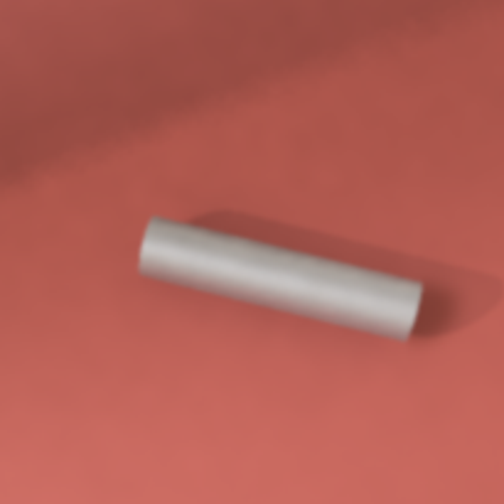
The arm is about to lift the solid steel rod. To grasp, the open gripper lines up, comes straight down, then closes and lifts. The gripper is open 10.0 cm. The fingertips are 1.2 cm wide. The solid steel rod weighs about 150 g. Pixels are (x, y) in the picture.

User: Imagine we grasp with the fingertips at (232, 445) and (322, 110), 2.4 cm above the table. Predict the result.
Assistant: The fingers miss it, and close on air.
